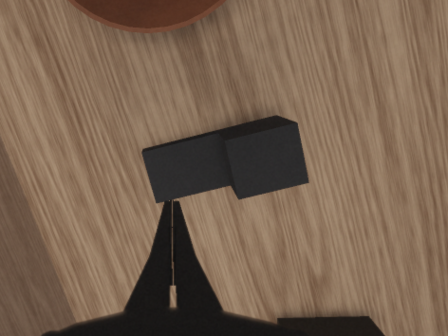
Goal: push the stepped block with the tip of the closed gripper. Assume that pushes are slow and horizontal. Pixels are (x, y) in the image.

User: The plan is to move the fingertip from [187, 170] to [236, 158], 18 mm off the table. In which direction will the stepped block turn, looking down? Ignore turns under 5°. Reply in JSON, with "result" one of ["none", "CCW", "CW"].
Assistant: {"result": "none"}
